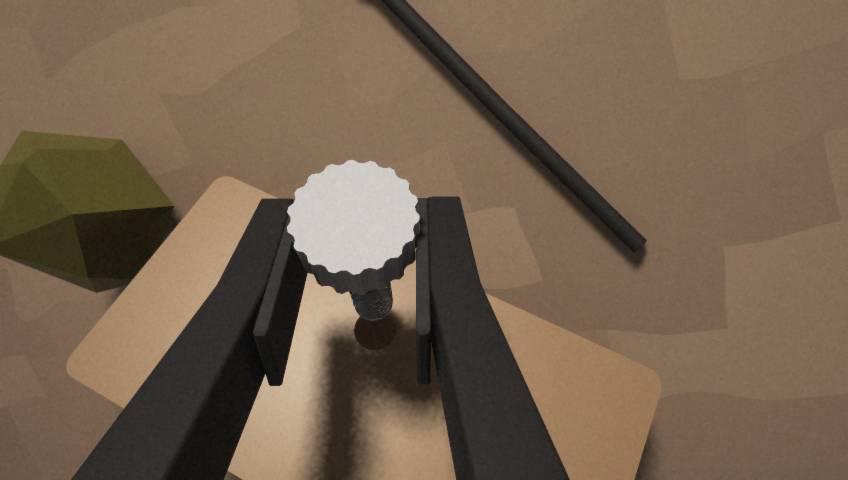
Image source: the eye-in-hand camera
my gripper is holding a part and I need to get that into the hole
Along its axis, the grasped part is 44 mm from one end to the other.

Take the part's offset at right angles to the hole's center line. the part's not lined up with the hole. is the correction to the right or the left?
to the left
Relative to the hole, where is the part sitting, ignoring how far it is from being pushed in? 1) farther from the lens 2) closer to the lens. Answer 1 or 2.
1
